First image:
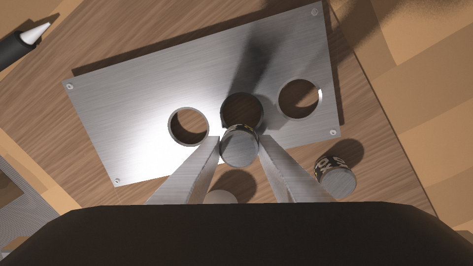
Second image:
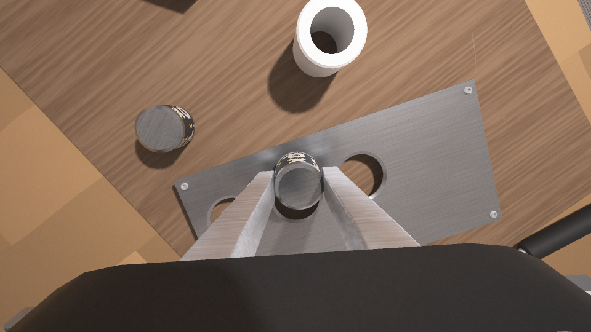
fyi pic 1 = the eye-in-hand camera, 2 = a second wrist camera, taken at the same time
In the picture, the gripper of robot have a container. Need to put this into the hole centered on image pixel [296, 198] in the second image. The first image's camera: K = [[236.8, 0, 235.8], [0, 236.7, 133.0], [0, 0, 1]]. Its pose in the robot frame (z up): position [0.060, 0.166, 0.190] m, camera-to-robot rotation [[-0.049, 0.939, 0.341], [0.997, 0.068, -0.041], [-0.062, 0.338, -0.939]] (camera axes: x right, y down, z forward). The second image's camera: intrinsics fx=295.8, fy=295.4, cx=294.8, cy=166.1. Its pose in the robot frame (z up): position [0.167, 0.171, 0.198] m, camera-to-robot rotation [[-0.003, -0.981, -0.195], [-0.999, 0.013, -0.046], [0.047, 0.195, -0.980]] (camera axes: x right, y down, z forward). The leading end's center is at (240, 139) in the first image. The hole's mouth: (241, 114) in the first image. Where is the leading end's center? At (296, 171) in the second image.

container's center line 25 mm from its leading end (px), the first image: (238, 149)
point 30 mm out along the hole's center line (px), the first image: (239, 126)
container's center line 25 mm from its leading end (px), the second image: (299, 186)
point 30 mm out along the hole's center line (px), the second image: (299, 215)
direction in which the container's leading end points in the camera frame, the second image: [-0.06, -0.30, 0.95]
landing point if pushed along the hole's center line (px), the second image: (296, 170)
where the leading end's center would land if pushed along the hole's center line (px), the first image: (240, 137)

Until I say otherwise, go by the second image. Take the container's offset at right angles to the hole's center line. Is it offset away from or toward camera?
Toward

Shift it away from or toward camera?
Away

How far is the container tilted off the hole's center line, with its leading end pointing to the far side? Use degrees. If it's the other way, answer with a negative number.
-6.1

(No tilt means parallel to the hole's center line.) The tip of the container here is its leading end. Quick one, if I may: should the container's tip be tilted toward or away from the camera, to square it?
Away
